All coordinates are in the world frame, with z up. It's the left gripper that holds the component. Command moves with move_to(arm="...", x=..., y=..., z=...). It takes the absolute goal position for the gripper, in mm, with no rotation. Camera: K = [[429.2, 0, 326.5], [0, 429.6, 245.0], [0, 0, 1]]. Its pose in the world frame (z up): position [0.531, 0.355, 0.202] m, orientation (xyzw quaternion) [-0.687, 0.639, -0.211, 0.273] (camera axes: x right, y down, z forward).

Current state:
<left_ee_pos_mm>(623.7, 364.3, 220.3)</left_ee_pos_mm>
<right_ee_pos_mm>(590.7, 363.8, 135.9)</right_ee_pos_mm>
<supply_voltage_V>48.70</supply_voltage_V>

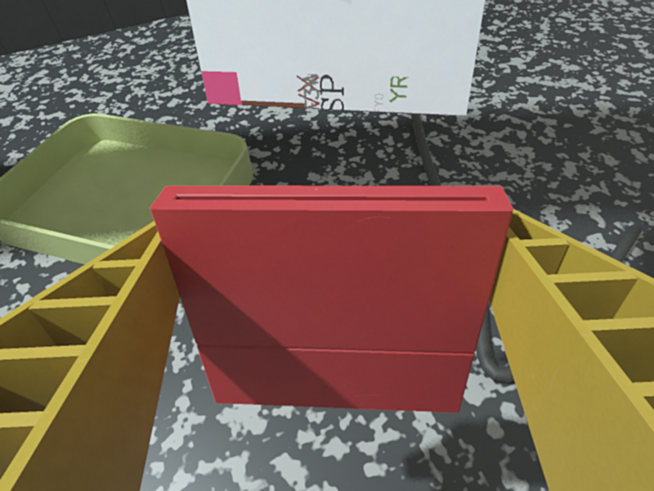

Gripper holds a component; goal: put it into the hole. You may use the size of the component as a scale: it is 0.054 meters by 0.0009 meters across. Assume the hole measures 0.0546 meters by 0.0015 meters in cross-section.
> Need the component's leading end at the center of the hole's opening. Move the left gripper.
move_to(arm="left", x=600.1, y=362.7, z=217.8)
